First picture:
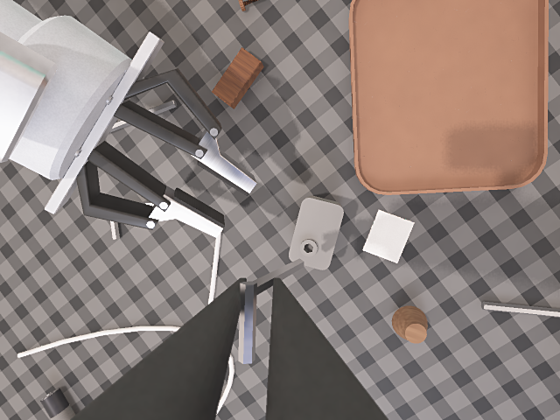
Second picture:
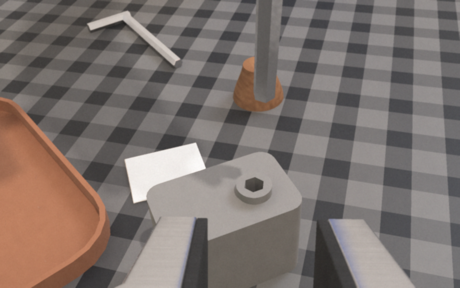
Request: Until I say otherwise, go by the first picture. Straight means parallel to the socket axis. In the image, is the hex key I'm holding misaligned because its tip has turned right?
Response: Yes
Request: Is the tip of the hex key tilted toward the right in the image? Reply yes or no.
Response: yes
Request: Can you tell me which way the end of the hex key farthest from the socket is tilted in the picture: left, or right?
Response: Left
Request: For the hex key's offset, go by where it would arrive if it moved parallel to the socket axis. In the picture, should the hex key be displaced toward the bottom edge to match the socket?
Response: No
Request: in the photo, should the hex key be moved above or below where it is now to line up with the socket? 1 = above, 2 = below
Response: 1
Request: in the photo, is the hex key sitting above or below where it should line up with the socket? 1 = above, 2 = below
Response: 2
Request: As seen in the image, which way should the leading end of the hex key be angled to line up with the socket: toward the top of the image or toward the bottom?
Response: top
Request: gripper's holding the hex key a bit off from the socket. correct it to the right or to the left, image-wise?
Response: to the right
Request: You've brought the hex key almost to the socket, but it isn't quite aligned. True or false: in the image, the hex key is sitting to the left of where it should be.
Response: True
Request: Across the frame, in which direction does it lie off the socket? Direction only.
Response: left
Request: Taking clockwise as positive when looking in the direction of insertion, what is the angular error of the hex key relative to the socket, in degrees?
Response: -13.6°
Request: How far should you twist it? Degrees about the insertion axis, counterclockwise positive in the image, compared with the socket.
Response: -13.6
